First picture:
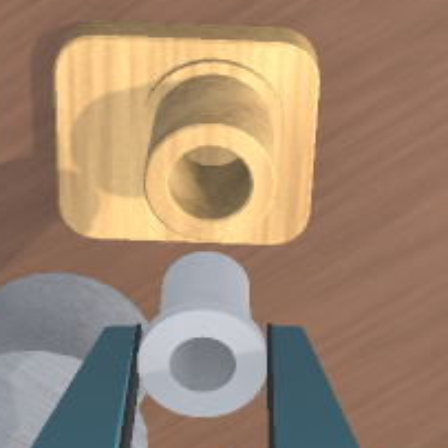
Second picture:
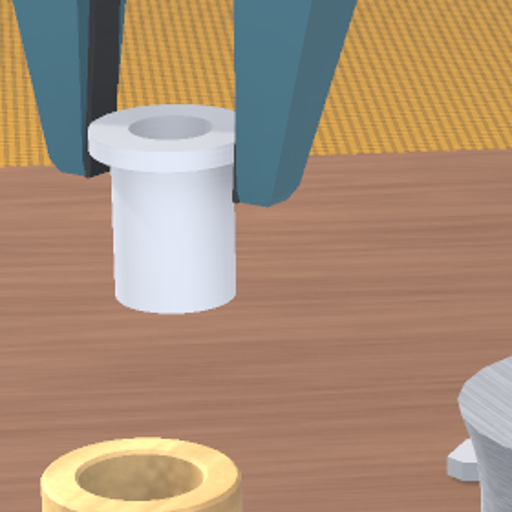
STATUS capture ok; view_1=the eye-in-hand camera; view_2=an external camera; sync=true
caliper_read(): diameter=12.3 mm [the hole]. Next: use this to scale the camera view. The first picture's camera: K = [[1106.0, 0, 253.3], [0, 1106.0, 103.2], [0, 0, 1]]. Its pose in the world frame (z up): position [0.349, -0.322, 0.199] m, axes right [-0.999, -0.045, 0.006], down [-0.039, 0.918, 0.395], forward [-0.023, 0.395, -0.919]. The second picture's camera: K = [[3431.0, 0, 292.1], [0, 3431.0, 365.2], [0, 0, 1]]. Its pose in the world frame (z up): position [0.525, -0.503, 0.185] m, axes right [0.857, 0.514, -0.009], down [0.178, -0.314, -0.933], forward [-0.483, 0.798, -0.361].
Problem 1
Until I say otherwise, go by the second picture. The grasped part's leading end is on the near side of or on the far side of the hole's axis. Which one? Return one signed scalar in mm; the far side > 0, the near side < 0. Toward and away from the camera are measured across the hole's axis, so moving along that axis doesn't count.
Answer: +6.2

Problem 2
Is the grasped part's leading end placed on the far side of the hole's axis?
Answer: yes

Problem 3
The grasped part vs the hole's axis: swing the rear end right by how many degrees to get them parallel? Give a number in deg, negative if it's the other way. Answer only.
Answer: 0
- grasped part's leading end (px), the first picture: [206, 288]
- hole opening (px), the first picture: [209, 184]
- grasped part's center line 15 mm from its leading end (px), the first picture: [203, 355]
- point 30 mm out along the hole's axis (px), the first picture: [202, 298]
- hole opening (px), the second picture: [141, 474]
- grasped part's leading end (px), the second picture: [175, 293]
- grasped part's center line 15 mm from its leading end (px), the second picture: [171, 146]
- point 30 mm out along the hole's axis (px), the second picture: [133, 182]
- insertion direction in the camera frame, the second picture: [0.01, 0.93, 0.36]
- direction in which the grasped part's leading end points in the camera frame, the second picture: [0.02, 0.94, 0.35]
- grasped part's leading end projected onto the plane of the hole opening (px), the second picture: [179, 449]
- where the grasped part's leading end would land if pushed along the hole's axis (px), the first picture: [209, 228]
